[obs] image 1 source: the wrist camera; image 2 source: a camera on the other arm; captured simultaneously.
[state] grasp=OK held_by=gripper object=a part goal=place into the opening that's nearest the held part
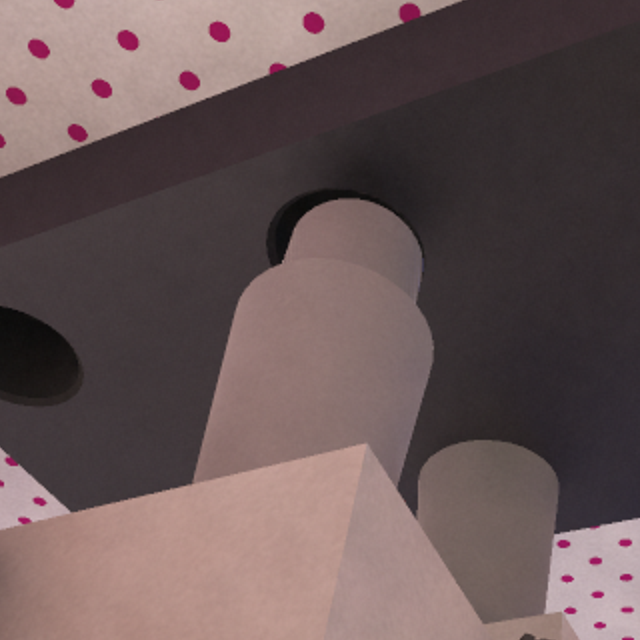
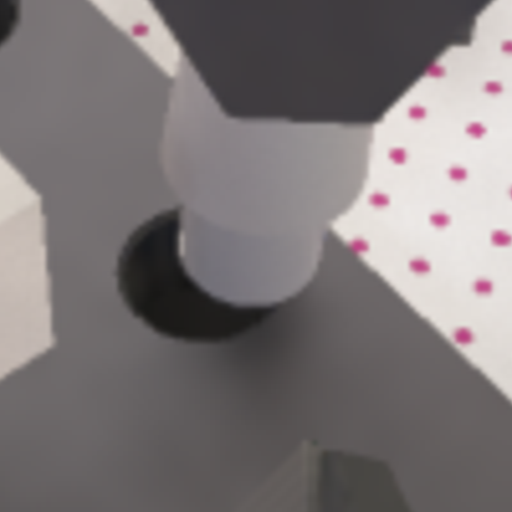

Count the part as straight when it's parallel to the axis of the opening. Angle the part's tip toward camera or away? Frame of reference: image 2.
away
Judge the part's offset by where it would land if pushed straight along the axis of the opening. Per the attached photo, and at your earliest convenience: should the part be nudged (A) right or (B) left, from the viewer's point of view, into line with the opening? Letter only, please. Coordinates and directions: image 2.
B
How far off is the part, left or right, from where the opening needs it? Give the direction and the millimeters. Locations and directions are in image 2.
5.6 mm right
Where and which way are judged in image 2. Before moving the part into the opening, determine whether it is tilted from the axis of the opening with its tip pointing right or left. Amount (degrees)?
3 degrees left
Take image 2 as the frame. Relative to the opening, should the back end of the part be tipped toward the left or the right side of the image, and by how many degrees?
Toward the left side, 3 degrees
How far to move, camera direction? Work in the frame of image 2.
0.9 mm away from the camera.
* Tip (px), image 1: (357, 254)
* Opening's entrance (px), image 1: (345, 255)
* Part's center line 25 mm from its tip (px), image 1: (321, 388)
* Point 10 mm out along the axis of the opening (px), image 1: (335, 307)
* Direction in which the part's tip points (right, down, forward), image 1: [0.10, -0.77, 0.63]
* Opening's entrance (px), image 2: (201, 272)
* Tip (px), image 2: (248, 253)
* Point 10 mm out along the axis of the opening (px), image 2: (203, 223)
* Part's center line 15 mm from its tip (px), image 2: (262, 170)
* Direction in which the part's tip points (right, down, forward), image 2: [-0.02, 0.61, 0.80]
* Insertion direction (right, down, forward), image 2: [0.04, 0.57, 0.82]
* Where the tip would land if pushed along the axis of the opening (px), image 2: (246, 281)
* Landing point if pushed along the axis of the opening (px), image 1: (363, 225)
